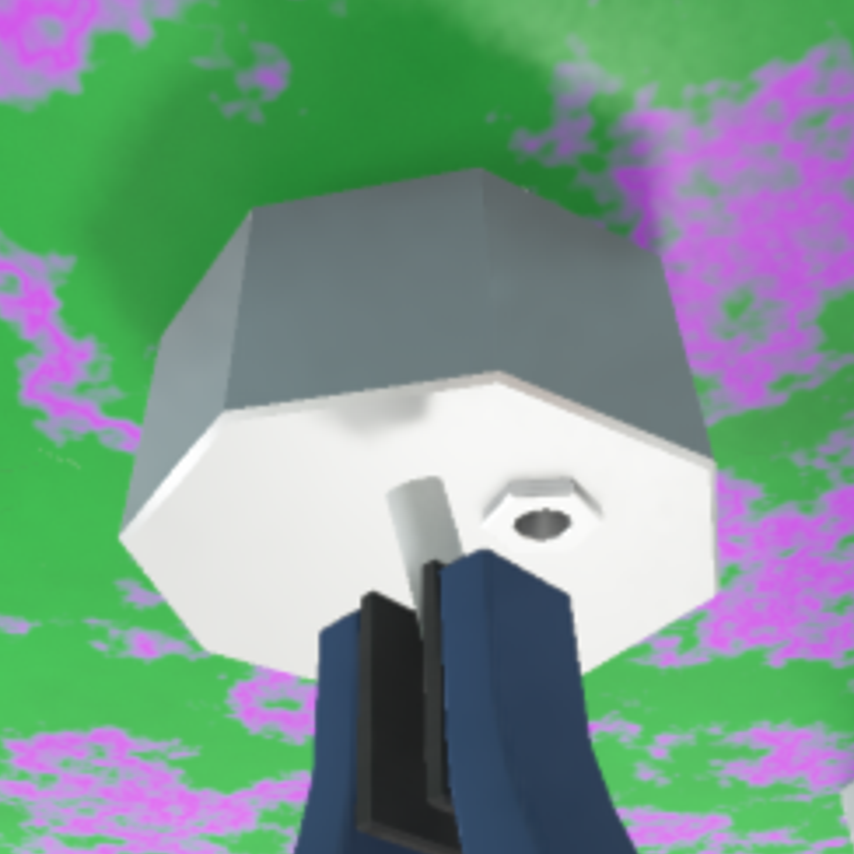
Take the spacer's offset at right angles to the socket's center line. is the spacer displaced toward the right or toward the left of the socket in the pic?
toward the left
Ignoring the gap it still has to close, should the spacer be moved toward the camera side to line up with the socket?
No
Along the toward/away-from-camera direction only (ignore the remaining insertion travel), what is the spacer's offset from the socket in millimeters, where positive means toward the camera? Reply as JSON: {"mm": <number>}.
{"mm": 19.2}
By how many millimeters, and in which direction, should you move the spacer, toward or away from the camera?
19.2 mm away from the camera
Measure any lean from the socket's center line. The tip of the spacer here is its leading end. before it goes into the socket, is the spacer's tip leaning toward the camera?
yes
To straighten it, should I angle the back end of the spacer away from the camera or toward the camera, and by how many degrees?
Toward the camera, 17 degrees
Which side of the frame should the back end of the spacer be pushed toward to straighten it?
Left
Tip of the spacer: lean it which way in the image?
Right
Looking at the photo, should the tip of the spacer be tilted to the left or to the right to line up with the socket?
To the right.
